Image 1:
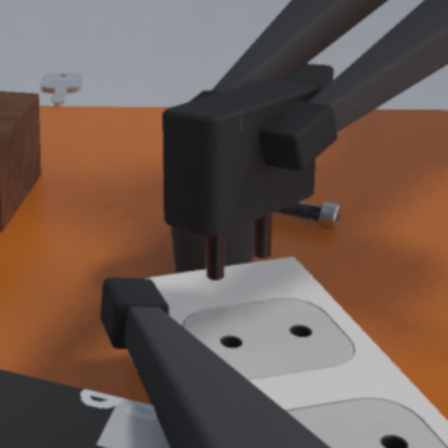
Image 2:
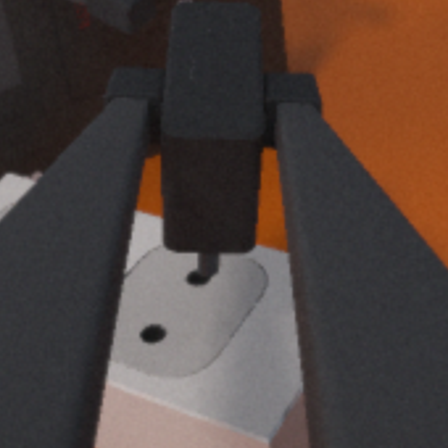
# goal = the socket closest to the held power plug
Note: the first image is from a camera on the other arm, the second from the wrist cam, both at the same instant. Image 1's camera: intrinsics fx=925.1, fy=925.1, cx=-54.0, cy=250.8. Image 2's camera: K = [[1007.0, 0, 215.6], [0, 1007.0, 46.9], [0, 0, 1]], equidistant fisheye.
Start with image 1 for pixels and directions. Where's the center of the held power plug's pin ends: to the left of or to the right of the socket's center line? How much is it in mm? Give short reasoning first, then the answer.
Lower end at (239, 267), socket at (266, 336)
Gap along the axis ≈ 17.7 mm
Pushed straight in, it lands at (233, 323)
Its miss has a component of 33.4 px to the left
Scale that way ≈ 3.98 px/mm
Offset = 33.4 / 3.98 = 8.4 mm
So: Left, 8.4 mm
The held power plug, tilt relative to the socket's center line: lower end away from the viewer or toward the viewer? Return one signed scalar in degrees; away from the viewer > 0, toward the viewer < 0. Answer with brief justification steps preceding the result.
If it were straight, the held power plug would be seen about 59° from end-on
It's seen about 68° from end-on
Its rear end leans 68 - 59 = 9° away from the viewer, so its lower end points toward the viewer
So: -9
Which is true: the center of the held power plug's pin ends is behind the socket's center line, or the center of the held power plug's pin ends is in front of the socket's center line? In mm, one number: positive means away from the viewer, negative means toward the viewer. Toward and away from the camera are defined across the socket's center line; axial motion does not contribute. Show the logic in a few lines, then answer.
Image 1: lower end at (239, 267), socket at (266, 336)
Image 2: lower end at (209, 237), socket at (176, 305)
Let g be the gap along the axis, d the offset away from image 1's camera, and s the offset to the right in image 1
s ≈ -8.4 mm
In image 1 it looks 16.8 mm out along the axis: 0.82 g + 0.58 d + 0.01 s = 16.8
In image 2 it looks 12.4 mm out along the axis: 0.73 g - 0.63 d - 0.27 s = 12.4
Solving: g = 17.6 mm, d = 4.3 mm
So: 4.3
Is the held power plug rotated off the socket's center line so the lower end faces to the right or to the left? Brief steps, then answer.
Lower end at (239, 267)
30 mm back along its center line: (241, 154)
If it were straight, that would be at (249, 161)
The difference has a component of 9.7 px to the left
At about 4.29 px/mm, that's 9.7 / 4.29 = 2.3 mm
Its rear end leans asin(2.3 / 30) = 4° that way, so its lower end points to the right
So: Right
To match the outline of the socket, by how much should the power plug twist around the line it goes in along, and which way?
Clockwise, 29°.
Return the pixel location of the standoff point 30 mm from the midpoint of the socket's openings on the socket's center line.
(278, 237)
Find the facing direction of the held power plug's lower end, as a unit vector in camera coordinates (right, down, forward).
[0.10, 0.93, 0.35]
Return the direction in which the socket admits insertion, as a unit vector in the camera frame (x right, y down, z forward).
[0.08, 0.86, 0.51]
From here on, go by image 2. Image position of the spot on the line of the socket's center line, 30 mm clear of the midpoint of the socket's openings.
(154, 197)
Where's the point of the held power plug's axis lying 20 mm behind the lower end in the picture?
(211, 164)
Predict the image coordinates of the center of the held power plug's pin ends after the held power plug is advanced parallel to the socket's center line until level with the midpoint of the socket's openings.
(219, 298)
